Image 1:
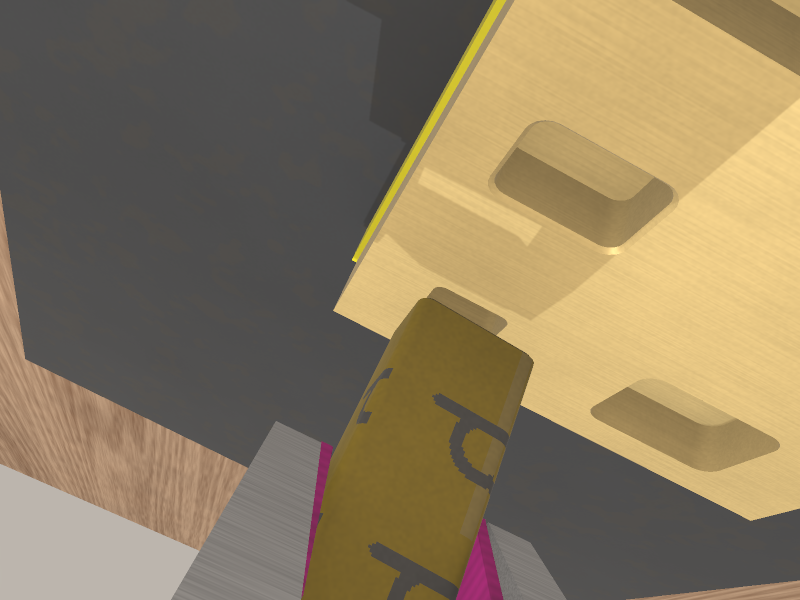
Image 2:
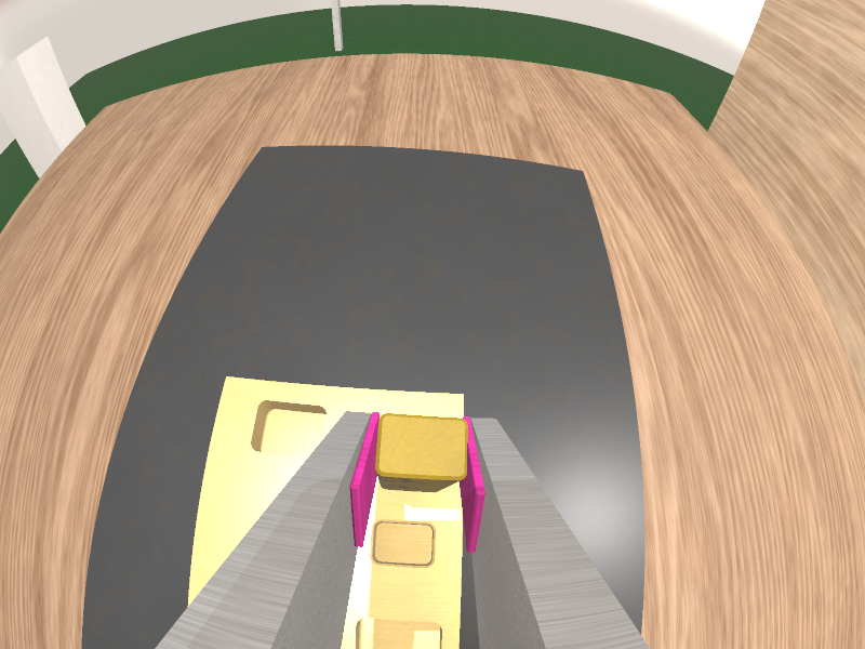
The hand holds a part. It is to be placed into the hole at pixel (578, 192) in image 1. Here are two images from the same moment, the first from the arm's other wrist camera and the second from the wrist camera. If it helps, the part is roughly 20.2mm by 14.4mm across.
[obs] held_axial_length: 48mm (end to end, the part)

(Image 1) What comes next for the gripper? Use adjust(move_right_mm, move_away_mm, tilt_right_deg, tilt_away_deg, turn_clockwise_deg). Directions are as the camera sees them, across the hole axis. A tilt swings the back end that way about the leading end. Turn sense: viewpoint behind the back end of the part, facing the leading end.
adjust(9.5, -23.7, 3, 4, 0)
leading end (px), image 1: (462, 344)
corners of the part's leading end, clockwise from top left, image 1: (427, 295), (532, 356), (494, 389), (398, 333)
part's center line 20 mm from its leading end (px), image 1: (418, 451)
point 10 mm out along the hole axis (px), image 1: (564, 245)
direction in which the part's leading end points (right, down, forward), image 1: [0.37, -0.72, 0.59]
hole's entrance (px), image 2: (402, 543)
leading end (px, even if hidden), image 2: (411, 470)
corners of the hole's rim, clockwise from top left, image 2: (374, 520), (433, 524), (432, 566), (371, 562)
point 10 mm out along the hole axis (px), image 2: (401, 544)
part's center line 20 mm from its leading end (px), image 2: (415, 462)
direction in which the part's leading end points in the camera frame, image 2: [-0.11, 0.47, 0.88]
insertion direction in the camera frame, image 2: [-0.04, 0.53, 0.85]
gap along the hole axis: 15.0 mm
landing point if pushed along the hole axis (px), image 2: (411, 477)
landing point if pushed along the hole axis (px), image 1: (487, 273)
